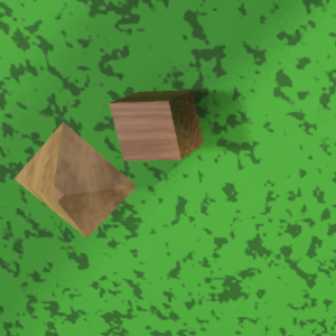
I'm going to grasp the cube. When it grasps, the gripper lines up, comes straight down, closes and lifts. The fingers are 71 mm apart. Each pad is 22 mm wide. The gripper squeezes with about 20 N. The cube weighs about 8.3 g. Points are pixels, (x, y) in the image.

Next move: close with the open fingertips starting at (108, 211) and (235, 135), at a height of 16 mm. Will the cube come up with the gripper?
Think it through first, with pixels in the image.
Way in: clear.
The fingers overlap it by 8 mm from their tips.
They meet a corner or a slope.
That's too steep for friction to hold.
Answer: No
